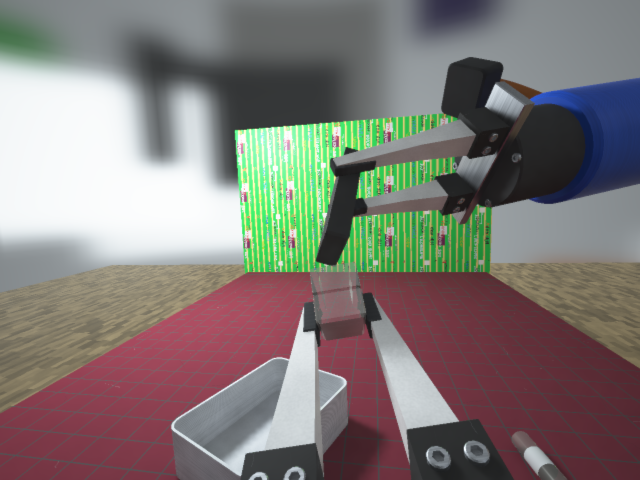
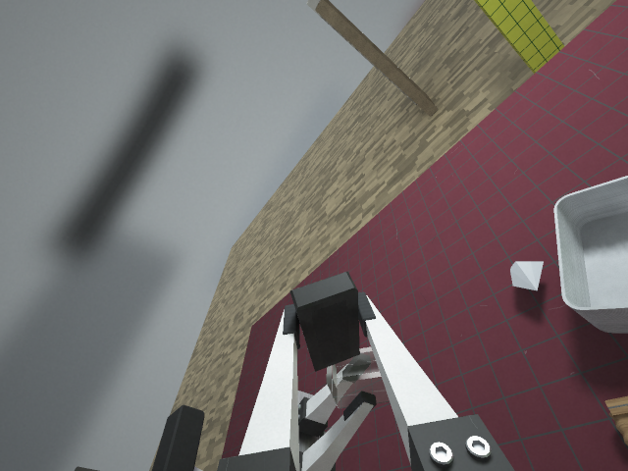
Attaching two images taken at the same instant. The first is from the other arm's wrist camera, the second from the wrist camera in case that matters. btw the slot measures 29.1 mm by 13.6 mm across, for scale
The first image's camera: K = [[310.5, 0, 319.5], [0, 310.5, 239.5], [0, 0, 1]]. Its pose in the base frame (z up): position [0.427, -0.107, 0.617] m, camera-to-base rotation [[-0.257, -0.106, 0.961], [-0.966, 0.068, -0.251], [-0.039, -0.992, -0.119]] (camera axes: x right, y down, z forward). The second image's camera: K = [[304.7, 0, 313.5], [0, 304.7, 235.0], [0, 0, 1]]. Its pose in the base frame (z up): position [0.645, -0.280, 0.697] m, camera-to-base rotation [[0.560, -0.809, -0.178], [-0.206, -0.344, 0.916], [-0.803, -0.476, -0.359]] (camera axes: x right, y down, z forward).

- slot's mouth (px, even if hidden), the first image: (334, 280)
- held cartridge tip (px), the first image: (331, 251)
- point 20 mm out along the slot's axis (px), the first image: (328, 244)
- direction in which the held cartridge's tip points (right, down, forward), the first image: [-0.19, 0.77, -0.61]
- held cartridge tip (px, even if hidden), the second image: (334, 354)
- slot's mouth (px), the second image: (356, 363)
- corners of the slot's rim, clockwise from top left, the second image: (332, 358), (380, 350), (383, 370), (332, 378)
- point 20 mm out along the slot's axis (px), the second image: (348, 339)
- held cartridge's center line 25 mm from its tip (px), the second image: (330, 334)
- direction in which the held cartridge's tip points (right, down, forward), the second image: [0.12, 0.69, 0.71]
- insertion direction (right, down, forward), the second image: [0.30, 0.84, 0.44]
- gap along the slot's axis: 11 mm
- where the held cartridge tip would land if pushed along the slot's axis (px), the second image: (339, 367)
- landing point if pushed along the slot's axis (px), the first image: (334, 272)
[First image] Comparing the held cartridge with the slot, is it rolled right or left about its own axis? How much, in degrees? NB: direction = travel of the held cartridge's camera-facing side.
17° right
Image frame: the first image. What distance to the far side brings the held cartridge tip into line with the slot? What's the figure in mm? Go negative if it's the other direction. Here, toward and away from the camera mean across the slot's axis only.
10
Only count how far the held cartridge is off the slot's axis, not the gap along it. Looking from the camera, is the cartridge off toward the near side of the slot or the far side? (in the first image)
Near side
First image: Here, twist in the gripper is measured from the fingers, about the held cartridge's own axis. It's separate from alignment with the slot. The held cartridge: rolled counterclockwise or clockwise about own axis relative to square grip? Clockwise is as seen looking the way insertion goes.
counterclockwise
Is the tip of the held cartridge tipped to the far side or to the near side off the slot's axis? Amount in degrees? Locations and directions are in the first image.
11° to the near side
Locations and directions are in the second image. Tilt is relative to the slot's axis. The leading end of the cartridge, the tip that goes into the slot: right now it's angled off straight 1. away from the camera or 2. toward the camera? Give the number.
1
